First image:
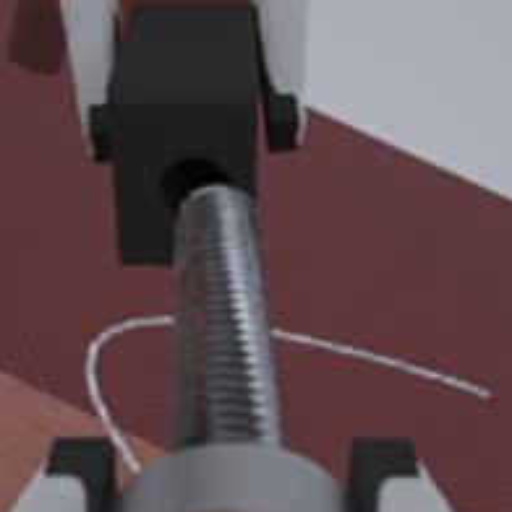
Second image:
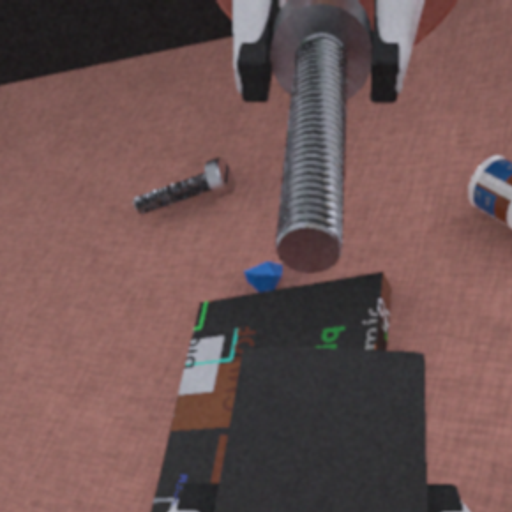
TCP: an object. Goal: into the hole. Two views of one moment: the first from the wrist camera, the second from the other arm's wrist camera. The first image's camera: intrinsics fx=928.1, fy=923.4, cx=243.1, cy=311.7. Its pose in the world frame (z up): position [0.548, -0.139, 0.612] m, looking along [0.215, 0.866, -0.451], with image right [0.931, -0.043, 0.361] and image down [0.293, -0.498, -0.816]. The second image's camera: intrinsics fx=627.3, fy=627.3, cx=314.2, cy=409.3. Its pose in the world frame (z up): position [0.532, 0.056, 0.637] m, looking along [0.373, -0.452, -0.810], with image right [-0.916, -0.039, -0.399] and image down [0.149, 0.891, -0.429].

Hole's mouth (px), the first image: [196, 191]
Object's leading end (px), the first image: [217, 221]
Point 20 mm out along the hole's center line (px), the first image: [191, 252]
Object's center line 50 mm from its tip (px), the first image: [227, 464]
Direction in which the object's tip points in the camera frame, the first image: [-0.04, -0.56, 0.82]
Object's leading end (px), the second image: [308, 251]
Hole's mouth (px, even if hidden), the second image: [323, 408]
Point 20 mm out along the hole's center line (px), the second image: [331, 315]
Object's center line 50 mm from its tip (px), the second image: [319, 83]
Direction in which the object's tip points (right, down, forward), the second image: [-0.04, 0.85, -0.52]
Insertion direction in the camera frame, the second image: [-0.08, 0.84, -0.53]
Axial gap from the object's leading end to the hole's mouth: 26.3 mm
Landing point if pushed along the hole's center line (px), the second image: [293, 374]
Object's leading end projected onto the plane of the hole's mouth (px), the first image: [220, 142]

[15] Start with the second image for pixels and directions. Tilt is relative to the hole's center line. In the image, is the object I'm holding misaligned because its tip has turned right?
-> Yes

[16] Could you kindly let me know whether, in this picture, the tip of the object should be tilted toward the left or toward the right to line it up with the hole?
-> The tip should be tilted toward the left.

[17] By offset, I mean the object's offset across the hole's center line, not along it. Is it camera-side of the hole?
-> Yes.

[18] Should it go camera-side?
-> No.
